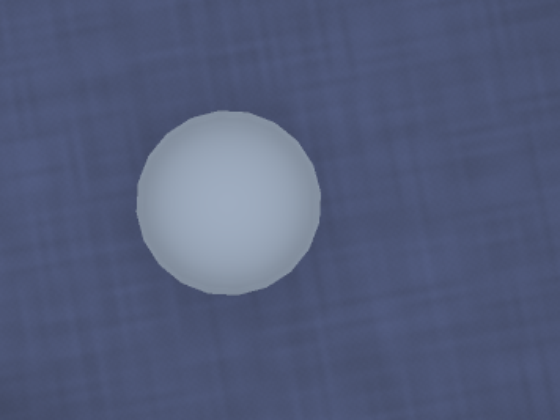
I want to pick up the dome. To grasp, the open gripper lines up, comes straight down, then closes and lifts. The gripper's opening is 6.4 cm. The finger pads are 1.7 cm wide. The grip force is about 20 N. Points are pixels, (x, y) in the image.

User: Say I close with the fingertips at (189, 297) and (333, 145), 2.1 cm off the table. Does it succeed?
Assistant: No.
